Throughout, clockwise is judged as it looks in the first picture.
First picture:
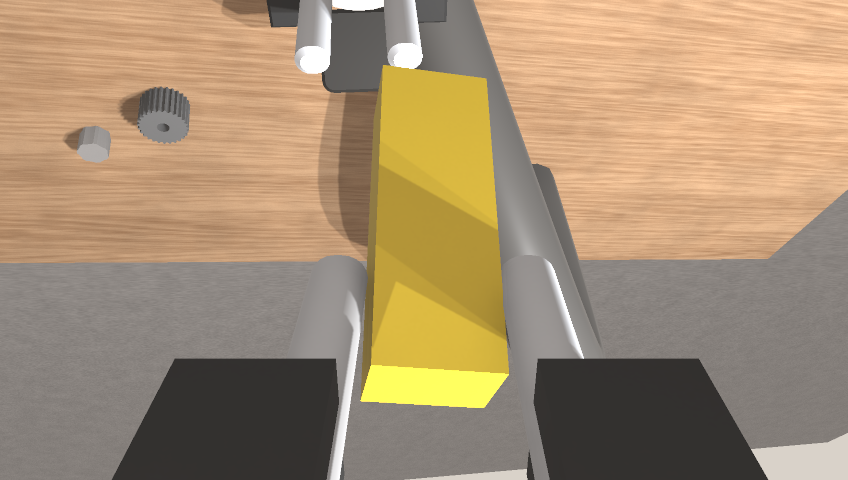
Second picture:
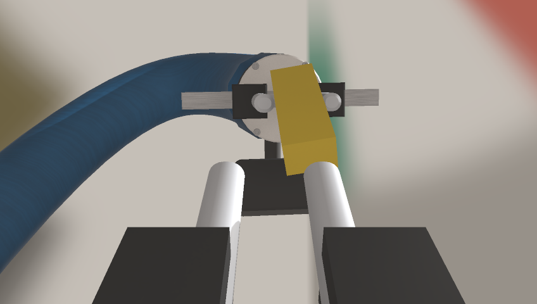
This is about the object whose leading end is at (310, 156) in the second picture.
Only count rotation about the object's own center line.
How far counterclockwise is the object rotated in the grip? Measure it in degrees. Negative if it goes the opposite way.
-10
